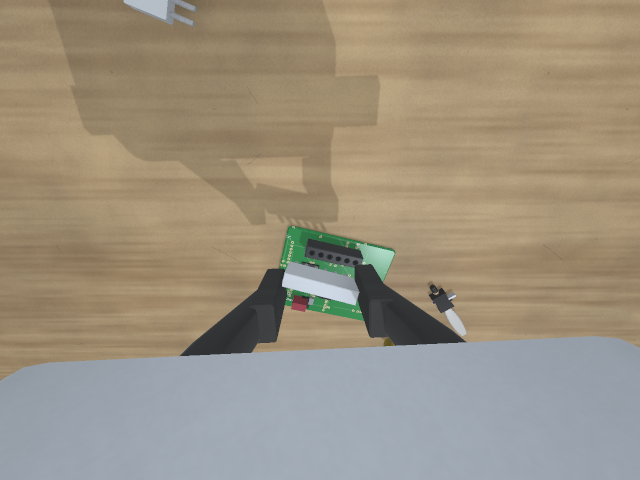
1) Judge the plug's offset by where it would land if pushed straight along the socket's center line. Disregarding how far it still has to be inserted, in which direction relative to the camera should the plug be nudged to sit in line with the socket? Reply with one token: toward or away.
away
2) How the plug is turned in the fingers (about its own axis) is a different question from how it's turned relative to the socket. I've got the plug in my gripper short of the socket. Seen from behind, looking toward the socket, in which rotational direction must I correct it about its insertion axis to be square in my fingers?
Counter-clockwise
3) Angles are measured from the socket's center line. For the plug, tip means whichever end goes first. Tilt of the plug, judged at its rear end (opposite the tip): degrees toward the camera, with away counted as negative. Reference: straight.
13°
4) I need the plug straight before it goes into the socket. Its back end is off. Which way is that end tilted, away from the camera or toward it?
Toward the camera.
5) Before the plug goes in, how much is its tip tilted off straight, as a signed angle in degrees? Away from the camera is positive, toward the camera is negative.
+13°
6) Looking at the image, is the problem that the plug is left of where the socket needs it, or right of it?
It's left of it.
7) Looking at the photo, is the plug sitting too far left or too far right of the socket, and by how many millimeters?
Too far left, 7.5 mm
